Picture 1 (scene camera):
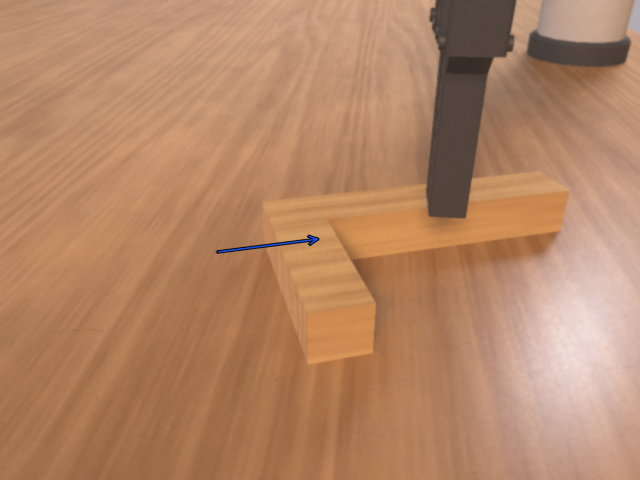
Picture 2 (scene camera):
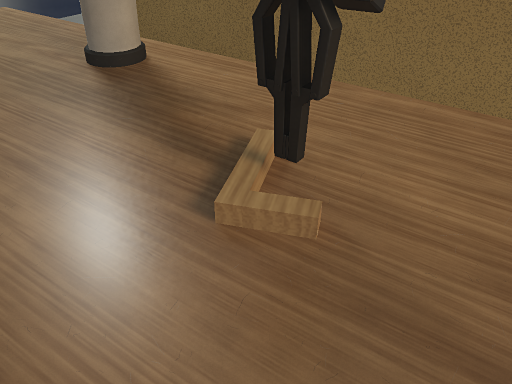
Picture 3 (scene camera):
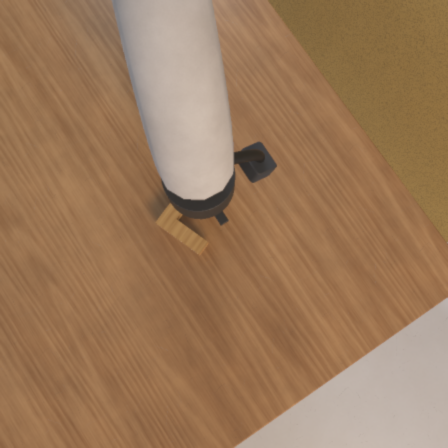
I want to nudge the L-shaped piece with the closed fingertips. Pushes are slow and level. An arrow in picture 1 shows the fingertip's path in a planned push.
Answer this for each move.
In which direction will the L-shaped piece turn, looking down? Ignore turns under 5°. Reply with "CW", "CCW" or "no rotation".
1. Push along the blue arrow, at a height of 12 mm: no rotation
